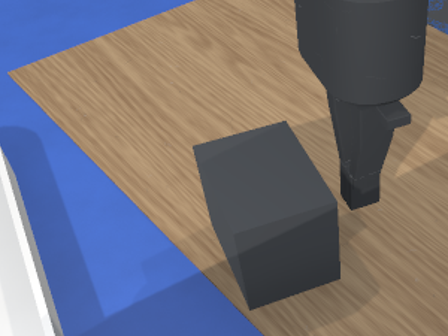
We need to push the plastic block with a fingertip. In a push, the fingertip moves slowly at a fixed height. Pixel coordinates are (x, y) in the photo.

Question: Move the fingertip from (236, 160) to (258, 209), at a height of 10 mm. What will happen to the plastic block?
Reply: It slides along with almost no turn.
